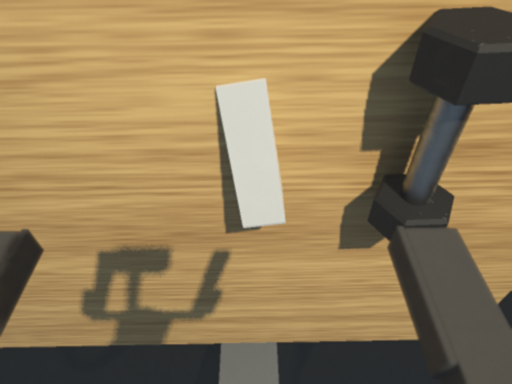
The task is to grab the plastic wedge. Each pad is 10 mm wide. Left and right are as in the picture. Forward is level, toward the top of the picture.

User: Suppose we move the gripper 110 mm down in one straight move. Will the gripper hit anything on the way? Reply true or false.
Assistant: false

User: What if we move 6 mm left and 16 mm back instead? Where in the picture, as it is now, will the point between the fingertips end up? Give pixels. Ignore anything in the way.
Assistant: [201, 269]

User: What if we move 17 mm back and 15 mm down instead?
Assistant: [222, 233]

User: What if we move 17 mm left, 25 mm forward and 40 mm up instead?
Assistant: [62, 358]

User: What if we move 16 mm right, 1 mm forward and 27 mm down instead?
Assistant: [270, 168]

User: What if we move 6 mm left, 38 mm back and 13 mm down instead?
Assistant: [210, 271]

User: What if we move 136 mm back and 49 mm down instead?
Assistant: [238, 304]

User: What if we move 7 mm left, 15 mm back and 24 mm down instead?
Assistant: [205, 208]

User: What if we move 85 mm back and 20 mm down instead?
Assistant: [232, 309]
